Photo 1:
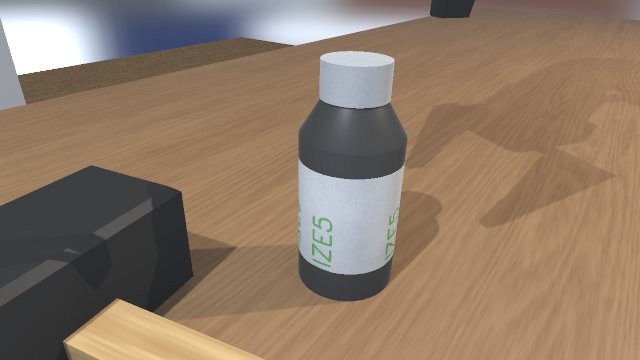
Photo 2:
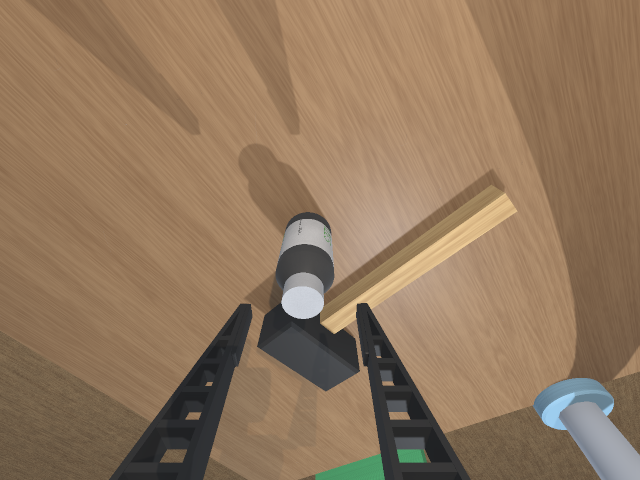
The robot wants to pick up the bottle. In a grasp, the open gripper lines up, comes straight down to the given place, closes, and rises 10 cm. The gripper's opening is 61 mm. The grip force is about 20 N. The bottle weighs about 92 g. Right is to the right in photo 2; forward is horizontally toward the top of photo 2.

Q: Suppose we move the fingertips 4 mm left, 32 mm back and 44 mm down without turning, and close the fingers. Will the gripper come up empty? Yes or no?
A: Yes

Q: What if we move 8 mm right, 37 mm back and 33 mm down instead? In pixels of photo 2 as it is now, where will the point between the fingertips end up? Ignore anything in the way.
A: (317, 317)

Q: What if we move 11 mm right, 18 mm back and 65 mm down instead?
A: (321, 270)

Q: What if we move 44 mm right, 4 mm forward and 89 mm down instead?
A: (361, 233)
